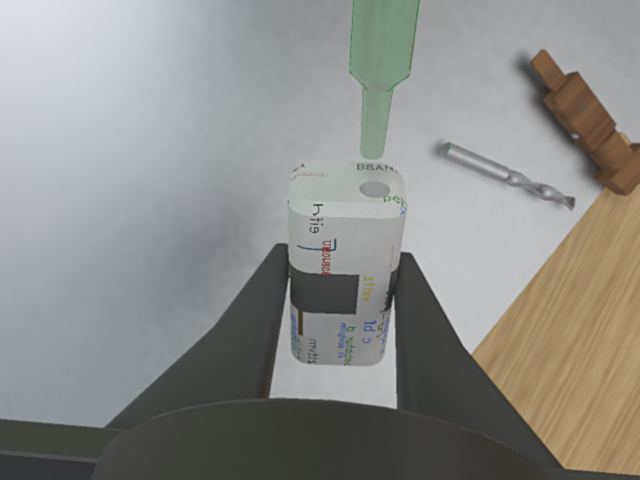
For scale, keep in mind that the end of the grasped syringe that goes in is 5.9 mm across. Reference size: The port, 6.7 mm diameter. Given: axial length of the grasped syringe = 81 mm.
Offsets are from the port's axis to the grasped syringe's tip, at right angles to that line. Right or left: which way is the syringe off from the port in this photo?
It's off to the left.
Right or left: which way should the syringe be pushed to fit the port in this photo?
It should be pushed to the right.
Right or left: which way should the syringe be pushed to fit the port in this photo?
It should be pushed to the right.
